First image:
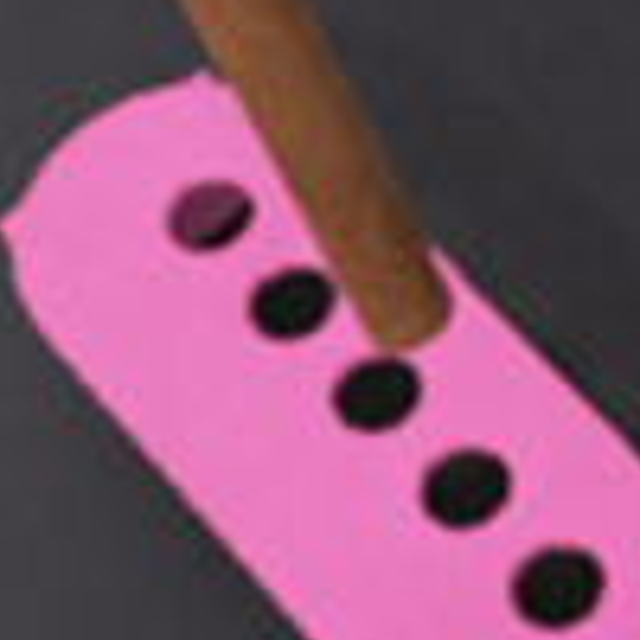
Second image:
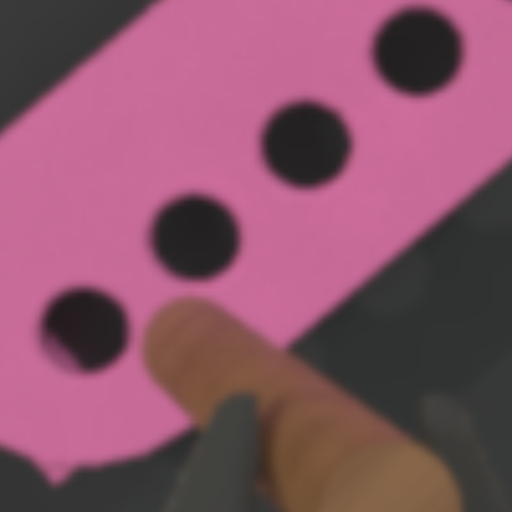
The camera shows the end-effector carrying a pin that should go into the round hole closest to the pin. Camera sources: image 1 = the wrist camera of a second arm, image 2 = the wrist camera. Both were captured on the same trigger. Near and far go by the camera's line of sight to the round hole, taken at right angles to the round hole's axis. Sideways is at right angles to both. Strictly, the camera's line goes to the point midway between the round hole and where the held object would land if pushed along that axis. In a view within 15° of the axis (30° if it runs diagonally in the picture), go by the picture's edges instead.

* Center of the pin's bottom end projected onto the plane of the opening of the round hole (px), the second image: [210, 246]
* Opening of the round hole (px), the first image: [466, 484]
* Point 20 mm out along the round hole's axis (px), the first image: [424, 381]
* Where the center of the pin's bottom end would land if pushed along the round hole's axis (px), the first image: [471, 469]
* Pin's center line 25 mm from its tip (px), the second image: [246, 394]
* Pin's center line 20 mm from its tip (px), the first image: [325, 155]
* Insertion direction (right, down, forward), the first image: [0.06, 0.61, 0.79]

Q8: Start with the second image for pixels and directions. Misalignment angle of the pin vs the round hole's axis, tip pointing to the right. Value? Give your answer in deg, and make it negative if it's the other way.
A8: -10

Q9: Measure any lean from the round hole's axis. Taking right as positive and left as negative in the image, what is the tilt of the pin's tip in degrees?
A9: -10°
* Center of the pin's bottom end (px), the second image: [190, 346]
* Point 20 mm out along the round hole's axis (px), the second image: [180, 306]

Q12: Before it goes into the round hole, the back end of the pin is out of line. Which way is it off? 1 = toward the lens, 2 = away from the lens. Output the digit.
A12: 1
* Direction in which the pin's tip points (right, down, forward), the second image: [-0.22, 0.11, 0.97]
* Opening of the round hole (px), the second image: [195, 241]
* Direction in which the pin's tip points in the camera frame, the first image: [0.24, 0.75, 0.62]
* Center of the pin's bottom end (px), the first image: [410, 316]
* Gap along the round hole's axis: 29.0 mm

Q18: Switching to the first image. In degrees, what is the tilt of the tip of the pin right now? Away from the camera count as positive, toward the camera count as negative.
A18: -16°
